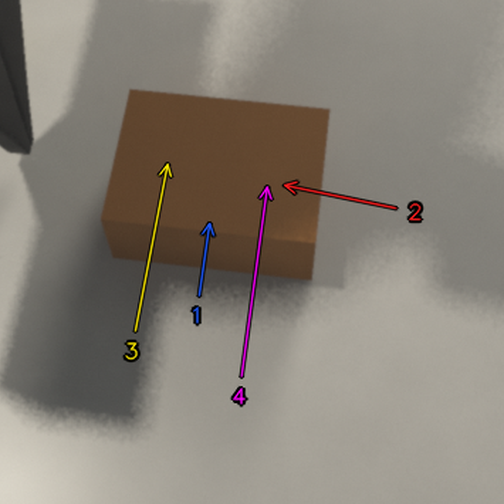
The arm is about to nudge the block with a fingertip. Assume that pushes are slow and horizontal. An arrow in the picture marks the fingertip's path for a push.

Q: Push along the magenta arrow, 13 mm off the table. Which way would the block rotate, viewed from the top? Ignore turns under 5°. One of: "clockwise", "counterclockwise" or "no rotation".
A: counterclockwise
